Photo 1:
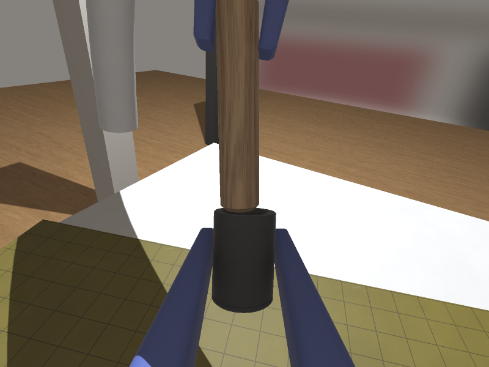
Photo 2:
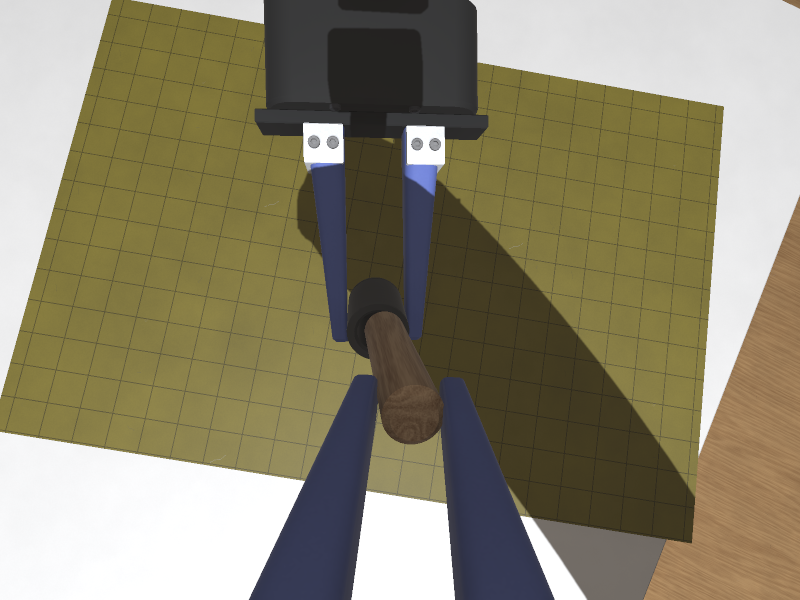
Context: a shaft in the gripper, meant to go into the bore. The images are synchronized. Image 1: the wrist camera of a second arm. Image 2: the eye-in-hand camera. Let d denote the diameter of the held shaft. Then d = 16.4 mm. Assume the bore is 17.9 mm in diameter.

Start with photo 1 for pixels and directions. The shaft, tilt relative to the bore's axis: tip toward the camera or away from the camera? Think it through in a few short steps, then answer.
Tip at (239, 208)
50 mm back along its center line: (238, 85)
If it were straight, that would be at (243, 89)
The difference has a component of 4.4 px toward the camera
At about 0.72 px/mm, that's 4.4 / 0.72 = 6.1 mm
Its tail end leans asin(6.1 / 50) = 7° that way, so its tip points away from the camera
Answer: away
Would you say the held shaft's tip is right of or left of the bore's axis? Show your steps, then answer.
Tip at (239, 208), bore at (245, 211)
Gap along the axis ≈ 1.4 mm
Pushed straight in, it lands at (239, 211)
Its miss has a component of 5.3 px left
Scale that way ≈ 2.32 px/mm
Offset = 5.3 / 2.32 = 2.3 mm
Answer: left
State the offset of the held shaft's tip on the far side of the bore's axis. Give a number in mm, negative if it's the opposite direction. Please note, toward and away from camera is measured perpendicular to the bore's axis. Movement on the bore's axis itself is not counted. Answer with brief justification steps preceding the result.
Photo 1: tip at (239, 208), bore at (245, 211)
Photo 2: tip at (383, 329), bore at (378, 332)
Let g be the gap along the axis, d the offset away from photo 1's camera, and s the offset to the right in photo 1
s ≈ -2.3 mm
In photo 1 it looks 1.1 mm out along the axis: 0.99 g + 0.15 d = 1.1
In photo 2 it looks -1.1 mm out along the axis: 0.4 g + 0.91 d - 0.09 s = -1.1
Solving: g = 1.4 mm, d = -2.1 mm
Answer: -2.1
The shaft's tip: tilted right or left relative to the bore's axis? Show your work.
Tip at (239, 208)
50 mm back along its center line: (238, 85)
If it were straight, that would be at (243, 89)
The difference has a component of 5.1 px left
At about 2.46 px/mm, that's 5.1 / 2.46 = 2.1 mm
Its tail end leans asin(2.1 / 50) = 2° that way, so its tip points right
Answer: right
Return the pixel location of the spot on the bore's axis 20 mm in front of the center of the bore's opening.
(246, 165)
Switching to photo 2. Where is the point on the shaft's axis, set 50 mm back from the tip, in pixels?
(398, 372)
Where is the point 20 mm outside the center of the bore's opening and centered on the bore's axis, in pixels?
(380, 352)
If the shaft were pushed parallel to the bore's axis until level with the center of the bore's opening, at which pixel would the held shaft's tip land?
(383, 327)
